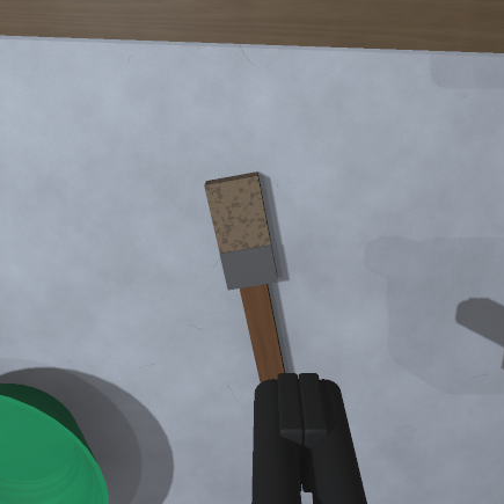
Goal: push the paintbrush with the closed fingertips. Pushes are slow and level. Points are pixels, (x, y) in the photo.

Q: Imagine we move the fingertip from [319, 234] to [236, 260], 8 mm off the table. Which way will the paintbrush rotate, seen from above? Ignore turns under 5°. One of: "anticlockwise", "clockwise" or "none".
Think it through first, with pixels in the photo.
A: In the photo, it goes mostly left.
The center of mass is at [254, 288].
The push's line passes above the center of mass.
Pushing left, above the center of mass, turns it counterclockwise.
Answer: anticlockwise
